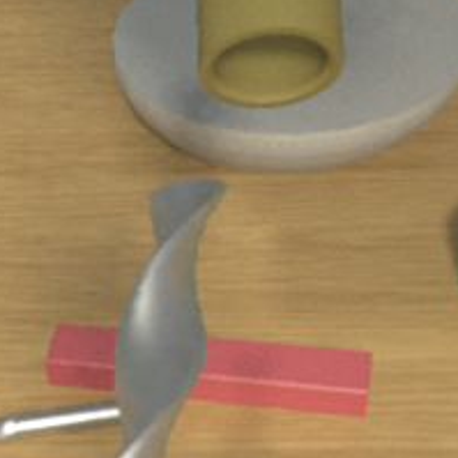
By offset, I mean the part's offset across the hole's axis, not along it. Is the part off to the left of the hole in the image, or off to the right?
It's off to the left.
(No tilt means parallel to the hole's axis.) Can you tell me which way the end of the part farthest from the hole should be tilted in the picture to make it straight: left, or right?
Right
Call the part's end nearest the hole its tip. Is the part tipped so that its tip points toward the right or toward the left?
Its tip points toward the right.
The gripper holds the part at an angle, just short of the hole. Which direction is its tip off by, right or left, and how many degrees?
Right, 8 degrees
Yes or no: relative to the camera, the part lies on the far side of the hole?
Yes
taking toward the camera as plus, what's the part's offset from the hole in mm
-10 mm
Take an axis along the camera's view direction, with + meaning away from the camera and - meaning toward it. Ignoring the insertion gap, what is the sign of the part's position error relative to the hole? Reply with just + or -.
+
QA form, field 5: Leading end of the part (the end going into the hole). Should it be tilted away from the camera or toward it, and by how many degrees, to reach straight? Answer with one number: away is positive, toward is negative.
-12°
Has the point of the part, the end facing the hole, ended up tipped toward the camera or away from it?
Away from it
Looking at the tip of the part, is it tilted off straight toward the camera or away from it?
Away
